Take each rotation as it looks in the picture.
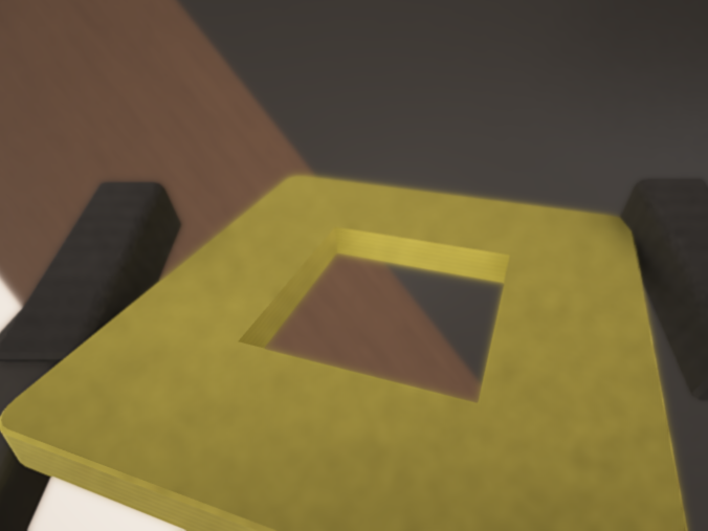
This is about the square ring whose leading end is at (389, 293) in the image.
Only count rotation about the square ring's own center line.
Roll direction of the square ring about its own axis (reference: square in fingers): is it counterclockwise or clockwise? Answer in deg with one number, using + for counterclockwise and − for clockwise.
-18
